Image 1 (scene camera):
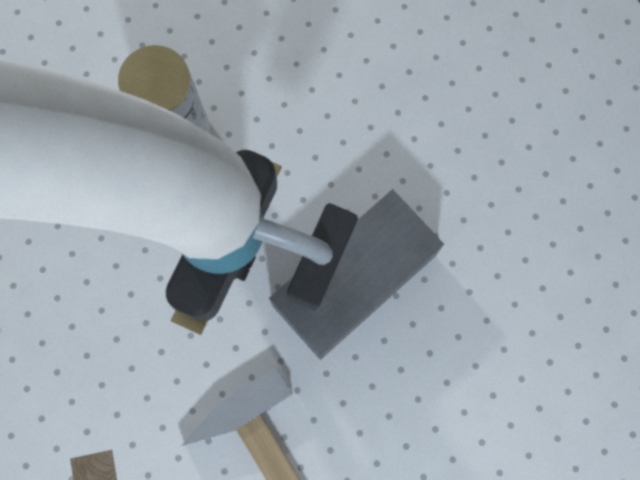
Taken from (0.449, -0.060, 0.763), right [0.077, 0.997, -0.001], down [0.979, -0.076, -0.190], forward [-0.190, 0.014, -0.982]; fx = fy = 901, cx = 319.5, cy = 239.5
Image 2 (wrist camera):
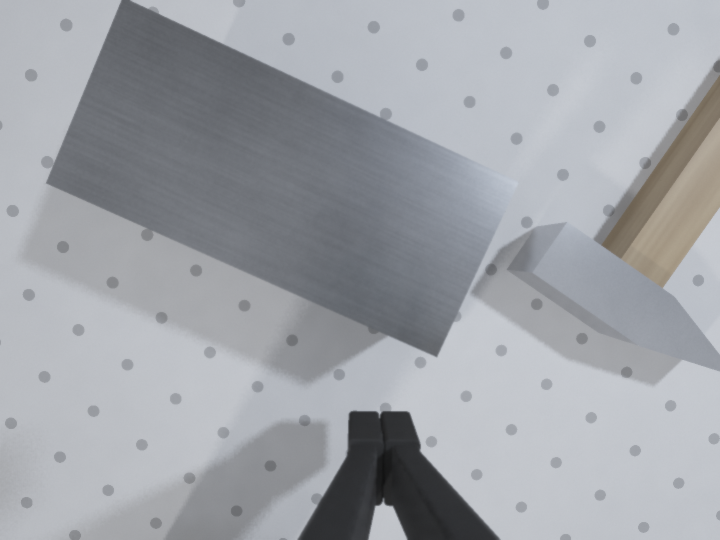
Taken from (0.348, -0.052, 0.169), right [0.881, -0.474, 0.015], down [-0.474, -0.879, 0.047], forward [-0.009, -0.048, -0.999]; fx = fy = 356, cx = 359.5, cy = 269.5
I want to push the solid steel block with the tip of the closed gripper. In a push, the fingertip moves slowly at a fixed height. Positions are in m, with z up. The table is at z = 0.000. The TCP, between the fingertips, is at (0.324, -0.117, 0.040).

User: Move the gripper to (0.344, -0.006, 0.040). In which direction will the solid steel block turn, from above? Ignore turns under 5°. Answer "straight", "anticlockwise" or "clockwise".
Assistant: anticlockwise
